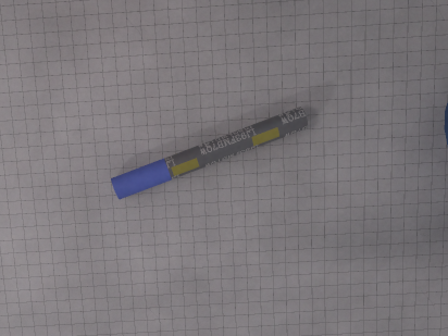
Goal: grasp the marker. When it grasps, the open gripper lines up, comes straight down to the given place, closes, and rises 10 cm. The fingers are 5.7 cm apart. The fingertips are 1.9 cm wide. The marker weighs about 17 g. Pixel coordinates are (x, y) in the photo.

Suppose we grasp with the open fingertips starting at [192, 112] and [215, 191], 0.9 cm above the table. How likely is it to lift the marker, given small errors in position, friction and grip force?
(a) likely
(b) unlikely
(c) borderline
c
